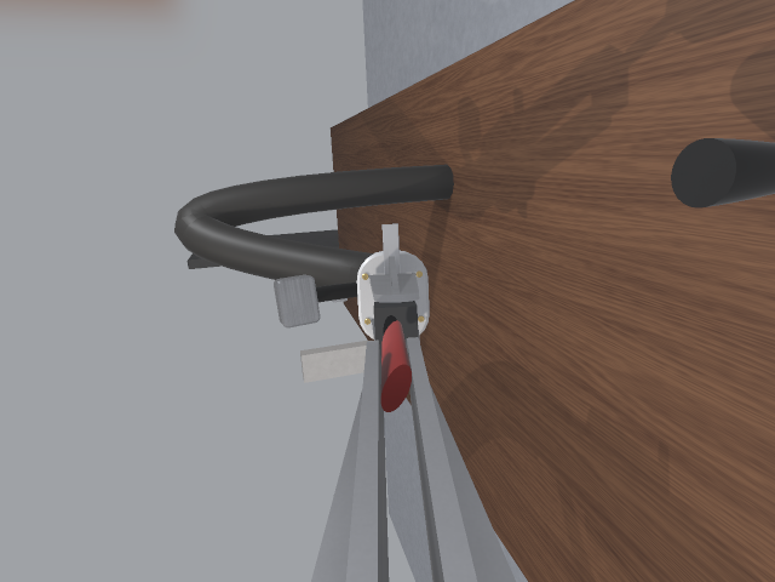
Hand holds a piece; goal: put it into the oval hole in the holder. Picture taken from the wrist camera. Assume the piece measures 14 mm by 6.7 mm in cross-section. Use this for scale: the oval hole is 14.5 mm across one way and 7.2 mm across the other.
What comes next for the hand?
Roll the piece 26 deg counterclockwise, as seen from its back end. Then guide it straight in.

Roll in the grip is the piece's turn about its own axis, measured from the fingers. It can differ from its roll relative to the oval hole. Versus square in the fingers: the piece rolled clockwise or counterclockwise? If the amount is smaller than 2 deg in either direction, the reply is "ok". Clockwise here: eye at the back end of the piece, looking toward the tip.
clockwise
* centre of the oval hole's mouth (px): (391, 331)
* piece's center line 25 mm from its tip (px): (393, 351)
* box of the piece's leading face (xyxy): [382, 320, 402, 352]
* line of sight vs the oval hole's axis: 12 deg
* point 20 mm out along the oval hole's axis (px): (392, 342)
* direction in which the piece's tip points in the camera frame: [-0.01, -0.11, 0.99]

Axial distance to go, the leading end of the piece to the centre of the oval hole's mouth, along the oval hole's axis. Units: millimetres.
Hard to tell when looking along the axis: roughly 0 to 20 mm. A side view would help.
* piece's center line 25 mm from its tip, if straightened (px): (393, 351)
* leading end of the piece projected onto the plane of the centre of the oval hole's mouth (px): (391, 331)
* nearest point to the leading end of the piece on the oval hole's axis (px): (392, 336)
